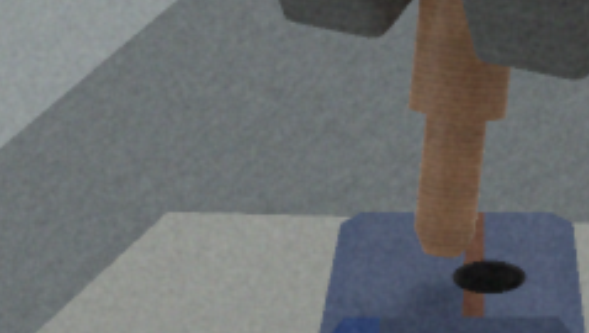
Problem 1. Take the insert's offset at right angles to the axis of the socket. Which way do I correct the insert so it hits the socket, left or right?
right
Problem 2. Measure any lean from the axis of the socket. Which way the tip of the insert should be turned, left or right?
It should be turned to the right.
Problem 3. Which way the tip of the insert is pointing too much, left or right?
It points too much to the left.
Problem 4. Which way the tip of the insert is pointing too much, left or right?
It points too much to the left.
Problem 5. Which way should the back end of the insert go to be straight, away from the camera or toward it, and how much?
Toward the camera, 14 degrees.
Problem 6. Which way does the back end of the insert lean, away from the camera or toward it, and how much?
Away from the camera, 14 degrees.
